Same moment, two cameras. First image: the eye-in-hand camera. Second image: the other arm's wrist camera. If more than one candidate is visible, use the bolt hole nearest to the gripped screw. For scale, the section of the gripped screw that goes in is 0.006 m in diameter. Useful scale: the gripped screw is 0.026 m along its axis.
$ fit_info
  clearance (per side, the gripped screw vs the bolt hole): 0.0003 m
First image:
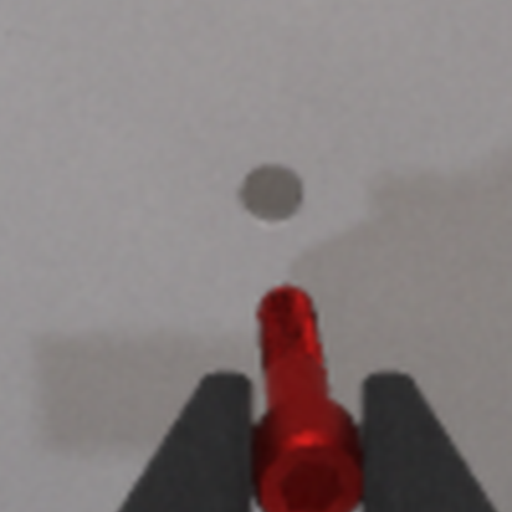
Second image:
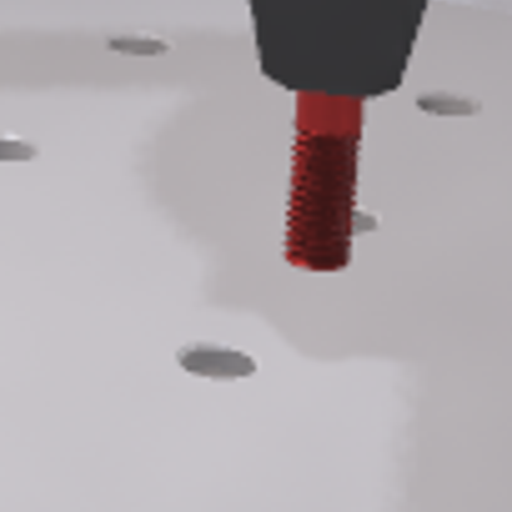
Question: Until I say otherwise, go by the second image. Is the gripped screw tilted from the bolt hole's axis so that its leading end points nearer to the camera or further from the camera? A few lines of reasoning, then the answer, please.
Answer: If it were straight, the gripped screw would be seen about 67° from end-on
It's seen about 72° from end-on
Its back end leans 72 - 67 = 5° further from the camera, so its leading end points nearer to the camera
=> Nearer
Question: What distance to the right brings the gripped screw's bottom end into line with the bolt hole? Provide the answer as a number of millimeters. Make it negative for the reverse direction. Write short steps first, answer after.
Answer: Leading end at (316, 261), bolt hole at (218, 359)
Gap along the axis ≈ 9.6 mm
Pushed straight in, it lands at (308, 360)
Its miss has a component of 89.9 px to the right
Scale that way ≈ 11.31 px/mm
Offset = 89.9 / 11.31 = 7.9 mm
=> -7.9
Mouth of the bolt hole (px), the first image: (271, 196)
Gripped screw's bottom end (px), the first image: (285, 309)
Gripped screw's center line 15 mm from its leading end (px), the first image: (298, 402)
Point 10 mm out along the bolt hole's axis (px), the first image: (268, 240)
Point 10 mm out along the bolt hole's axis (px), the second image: (224, 255)
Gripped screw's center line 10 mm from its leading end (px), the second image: (326, 150)
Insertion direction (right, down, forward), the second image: [-0.10, 0.86, 0.50]
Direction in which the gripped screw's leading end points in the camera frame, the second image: [-0.11, 0.90, 0.42]
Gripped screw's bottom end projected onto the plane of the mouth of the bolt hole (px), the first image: (287, 262)
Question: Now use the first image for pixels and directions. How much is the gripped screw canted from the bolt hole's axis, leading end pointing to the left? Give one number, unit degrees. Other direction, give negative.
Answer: 6
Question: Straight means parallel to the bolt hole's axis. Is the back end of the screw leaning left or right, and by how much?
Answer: Right, 6°
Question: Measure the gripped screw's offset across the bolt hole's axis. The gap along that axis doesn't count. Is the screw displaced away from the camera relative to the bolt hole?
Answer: Yes
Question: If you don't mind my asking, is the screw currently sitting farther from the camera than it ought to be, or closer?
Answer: farther
